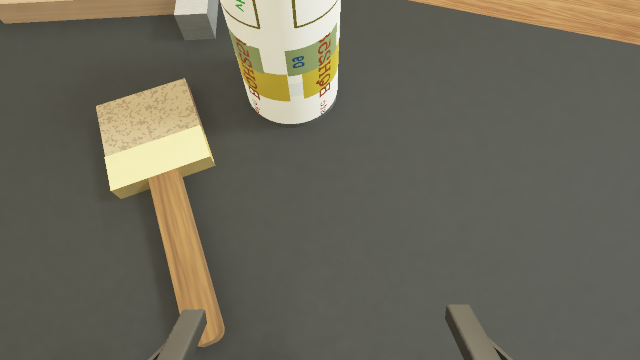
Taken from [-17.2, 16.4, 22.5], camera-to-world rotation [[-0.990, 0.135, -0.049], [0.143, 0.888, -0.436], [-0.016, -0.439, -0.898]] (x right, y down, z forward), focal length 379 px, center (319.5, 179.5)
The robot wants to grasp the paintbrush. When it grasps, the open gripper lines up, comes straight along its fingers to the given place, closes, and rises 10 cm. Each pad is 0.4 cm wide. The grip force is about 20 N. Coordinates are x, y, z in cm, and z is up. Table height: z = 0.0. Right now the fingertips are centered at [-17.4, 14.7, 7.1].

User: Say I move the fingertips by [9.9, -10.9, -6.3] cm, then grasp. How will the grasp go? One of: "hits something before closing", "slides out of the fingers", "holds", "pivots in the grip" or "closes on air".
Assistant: holds

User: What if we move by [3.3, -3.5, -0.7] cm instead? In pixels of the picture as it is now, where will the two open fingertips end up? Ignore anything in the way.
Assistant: [133, 245] and [343, 241]

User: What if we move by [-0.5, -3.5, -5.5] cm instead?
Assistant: [243, 260] and [408, 257]

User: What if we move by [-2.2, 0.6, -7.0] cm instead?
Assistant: [283, 335] and [451, 332]

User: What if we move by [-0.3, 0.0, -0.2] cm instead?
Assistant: [216, 315] and [452, 311]
